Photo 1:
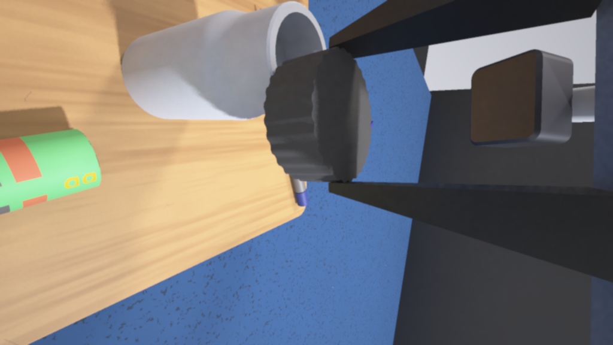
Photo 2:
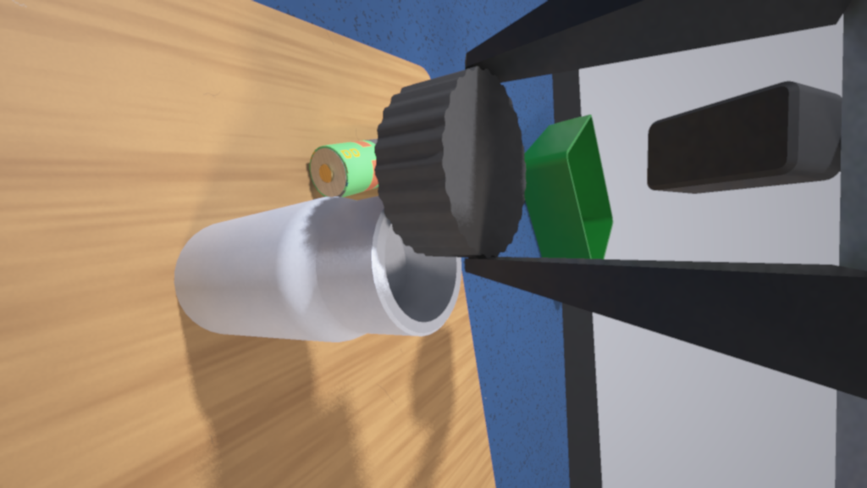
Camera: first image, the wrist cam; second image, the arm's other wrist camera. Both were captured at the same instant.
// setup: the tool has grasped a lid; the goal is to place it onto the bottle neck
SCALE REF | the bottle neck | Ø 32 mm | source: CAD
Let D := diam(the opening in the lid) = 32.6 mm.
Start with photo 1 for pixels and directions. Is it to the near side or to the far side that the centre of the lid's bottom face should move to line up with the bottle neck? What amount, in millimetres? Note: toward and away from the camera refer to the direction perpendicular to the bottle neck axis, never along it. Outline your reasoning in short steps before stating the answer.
Photo 1: leading end at [304, 121], bottle neck at [302, 59]
Photo 2: leading end at [431, 172], bottle neck at [425, 261]
Let g be the gap along the axis, d the offset away from photo 1's camera, and s the offset downward in photo 1
s ≈ 18.3 mm
In photo 1 it looks -1.8 mm out along the axis: 0.83 g + 0.56 d - 0.07 s = -1.8
In photo 2 it looks 2.9 mm out along the axis: 0.81 g - 0.57 d - 0.15 s = 2.9
Solving: g = 3.1 mm, d = -5.5 mm
Answer: 5.5 mm to the far side
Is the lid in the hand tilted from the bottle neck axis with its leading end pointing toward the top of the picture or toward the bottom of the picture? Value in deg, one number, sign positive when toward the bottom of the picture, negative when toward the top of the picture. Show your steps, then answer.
Leading end at [304, 121]
10 mm back along its center line: [333, 118]
If it were straight, that would be at [333, 122]
The difference has a component of 3.6 px toward the top of the picture
At about 3.52 px/mm, that's 3.6 / 3.52 = 1.0 mm
Its back end leans asin(1.0 / 10) = 6° that way, so its leading end points toward the bottom of the picture
Answer: 6
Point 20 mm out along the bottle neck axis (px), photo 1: [363, 51]
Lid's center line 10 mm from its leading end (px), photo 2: [471, 168]
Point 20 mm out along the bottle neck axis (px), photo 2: [510, 254]
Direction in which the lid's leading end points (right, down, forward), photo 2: [-0.83, -0.01, 0.56]
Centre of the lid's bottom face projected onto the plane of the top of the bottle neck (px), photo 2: [420, 175]
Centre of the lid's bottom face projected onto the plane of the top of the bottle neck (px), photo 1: [296, 121]
